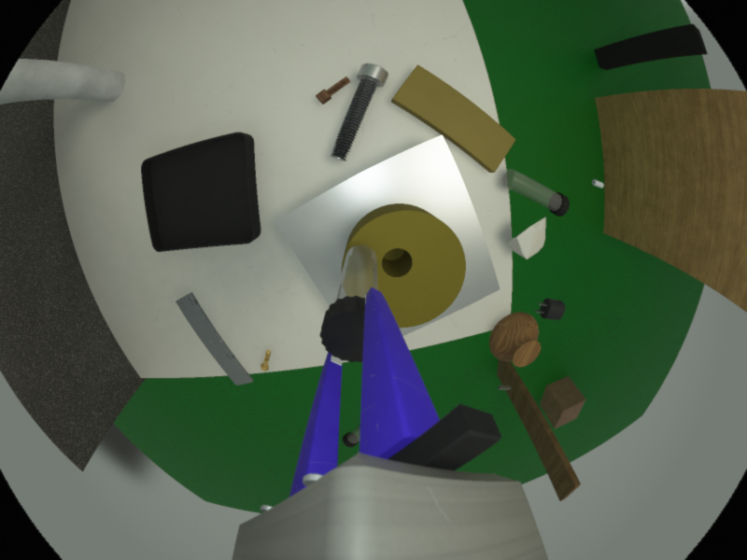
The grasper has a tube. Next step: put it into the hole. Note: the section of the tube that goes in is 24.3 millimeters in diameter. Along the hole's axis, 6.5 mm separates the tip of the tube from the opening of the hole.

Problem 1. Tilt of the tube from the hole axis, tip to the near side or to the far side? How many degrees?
near side, 2 degrees
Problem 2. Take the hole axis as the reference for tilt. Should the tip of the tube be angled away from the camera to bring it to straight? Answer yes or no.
yes
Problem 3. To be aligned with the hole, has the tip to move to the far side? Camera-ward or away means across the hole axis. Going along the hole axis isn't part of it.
yes
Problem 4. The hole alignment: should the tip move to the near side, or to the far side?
far side
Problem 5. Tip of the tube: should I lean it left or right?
Left.
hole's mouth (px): (397, 263)
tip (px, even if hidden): (361, 259)
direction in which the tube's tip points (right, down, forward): [0.00, -0.44, 0.90]
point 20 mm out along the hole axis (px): (400, 272)
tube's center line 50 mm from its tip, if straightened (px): (360, 286)
